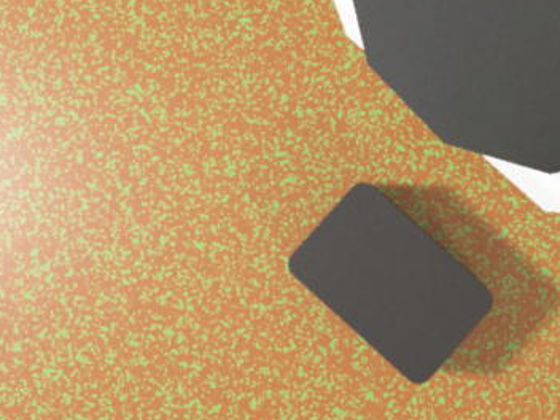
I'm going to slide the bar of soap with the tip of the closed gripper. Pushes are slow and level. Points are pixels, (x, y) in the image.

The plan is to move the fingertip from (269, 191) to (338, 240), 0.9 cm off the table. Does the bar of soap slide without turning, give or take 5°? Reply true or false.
true
